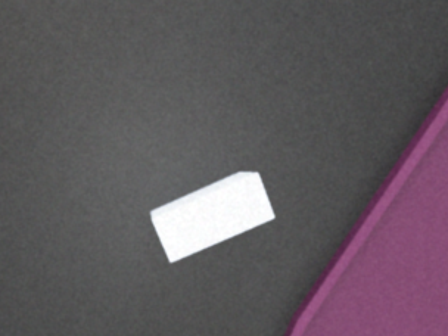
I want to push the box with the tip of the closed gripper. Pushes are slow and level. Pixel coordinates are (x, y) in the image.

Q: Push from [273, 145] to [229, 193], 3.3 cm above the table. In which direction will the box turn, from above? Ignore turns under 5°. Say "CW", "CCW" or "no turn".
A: no turn
